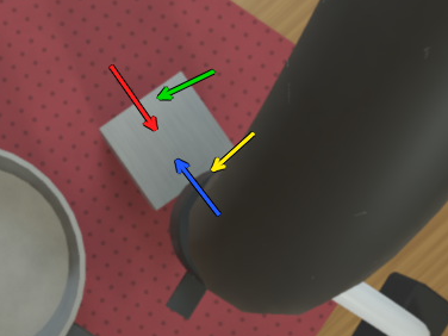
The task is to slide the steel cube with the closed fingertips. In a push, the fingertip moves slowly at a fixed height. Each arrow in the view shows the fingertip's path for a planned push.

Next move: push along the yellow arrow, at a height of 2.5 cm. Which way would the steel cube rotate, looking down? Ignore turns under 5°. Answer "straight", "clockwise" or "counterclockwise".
clockwise
